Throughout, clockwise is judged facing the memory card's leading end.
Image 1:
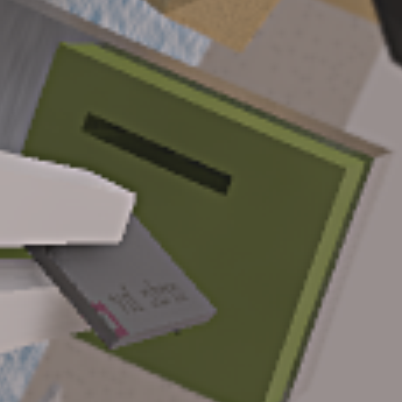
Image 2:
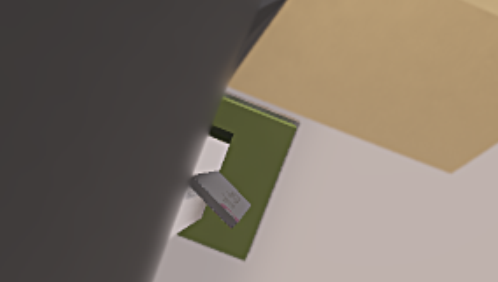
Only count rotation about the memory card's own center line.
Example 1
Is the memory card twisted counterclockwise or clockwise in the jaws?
Counterclockwise
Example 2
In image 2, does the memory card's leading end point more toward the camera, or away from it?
Away
